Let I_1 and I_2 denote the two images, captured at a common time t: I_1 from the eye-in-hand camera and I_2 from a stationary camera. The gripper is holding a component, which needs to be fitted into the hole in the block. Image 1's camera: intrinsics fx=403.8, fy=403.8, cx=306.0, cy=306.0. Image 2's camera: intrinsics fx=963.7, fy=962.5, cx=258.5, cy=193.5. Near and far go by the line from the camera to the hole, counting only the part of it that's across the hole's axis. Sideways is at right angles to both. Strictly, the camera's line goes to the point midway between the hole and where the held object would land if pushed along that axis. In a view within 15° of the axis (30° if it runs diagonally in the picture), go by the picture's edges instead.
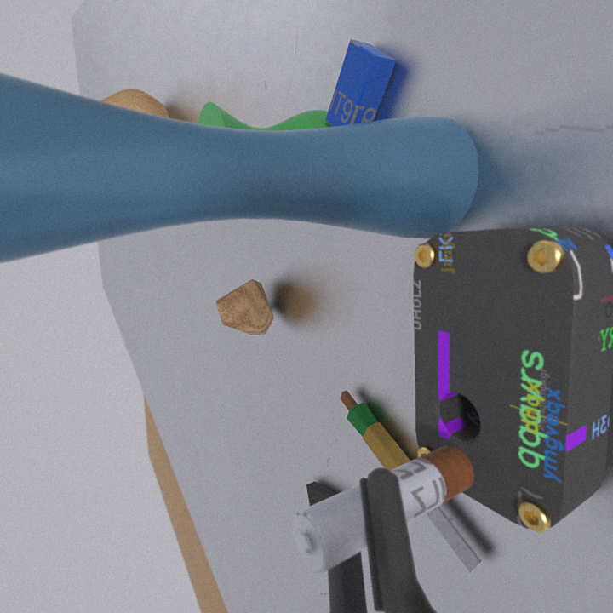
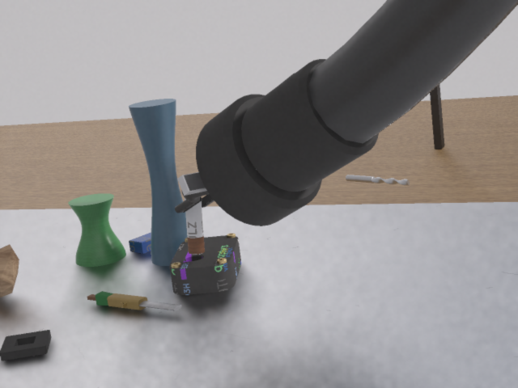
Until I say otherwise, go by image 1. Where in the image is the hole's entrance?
(457, 417)
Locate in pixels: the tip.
(455, 467)
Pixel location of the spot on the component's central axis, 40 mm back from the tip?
(324, 533)
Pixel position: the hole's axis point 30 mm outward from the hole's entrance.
(366, 456)
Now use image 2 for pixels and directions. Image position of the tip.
(196, 252)
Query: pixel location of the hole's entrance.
(193, 257)
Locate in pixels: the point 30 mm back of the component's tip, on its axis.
(193, 206)
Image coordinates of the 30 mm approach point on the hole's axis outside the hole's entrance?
(187, 213)
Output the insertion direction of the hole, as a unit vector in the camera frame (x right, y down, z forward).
[0.12, 0.96, 0.23]
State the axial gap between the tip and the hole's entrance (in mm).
6.2 mm
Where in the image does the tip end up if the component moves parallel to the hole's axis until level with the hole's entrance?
(198, 261)
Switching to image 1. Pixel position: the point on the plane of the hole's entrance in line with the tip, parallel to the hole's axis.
(471, 458)
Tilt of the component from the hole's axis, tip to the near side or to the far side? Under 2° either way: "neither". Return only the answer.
far side
